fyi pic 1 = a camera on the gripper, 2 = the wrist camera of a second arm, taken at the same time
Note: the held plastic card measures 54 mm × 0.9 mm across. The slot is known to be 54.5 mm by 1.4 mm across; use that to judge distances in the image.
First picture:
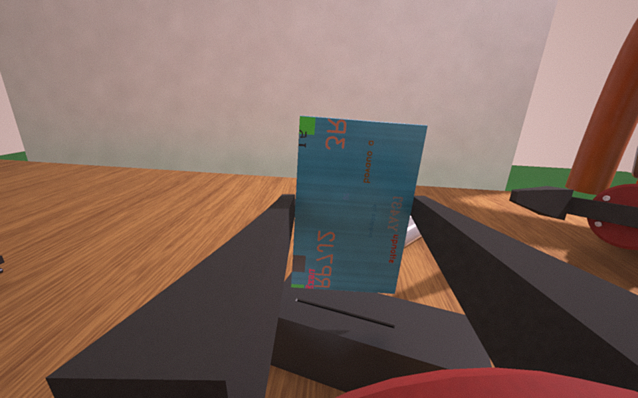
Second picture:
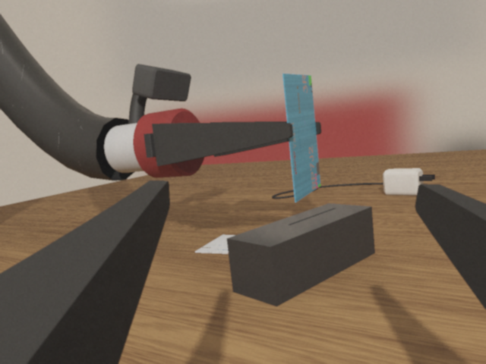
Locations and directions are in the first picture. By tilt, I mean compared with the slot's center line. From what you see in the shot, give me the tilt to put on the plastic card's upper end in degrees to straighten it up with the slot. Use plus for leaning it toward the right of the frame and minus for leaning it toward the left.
-2°
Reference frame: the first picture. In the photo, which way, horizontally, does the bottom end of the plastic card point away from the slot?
Left
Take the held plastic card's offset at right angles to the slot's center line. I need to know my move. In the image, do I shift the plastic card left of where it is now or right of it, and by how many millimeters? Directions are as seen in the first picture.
Right of it, 0.8 mm
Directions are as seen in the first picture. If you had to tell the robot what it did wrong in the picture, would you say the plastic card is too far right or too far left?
I'd say it's too far left.
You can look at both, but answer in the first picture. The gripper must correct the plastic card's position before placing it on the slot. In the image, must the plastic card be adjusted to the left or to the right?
To the right
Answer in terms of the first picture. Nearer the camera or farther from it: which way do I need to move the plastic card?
Farther from it.
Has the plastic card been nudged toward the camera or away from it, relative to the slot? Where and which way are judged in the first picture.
Toward it
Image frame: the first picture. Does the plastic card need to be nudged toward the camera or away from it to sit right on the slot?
Away from it
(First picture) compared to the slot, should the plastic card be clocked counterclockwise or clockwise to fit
clockwise
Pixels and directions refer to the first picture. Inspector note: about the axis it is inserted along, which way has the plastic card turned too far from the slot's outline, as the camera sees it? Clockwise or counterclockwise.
counterclockwise
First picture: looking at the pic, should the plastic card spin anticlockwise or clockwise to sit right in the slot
clockwise
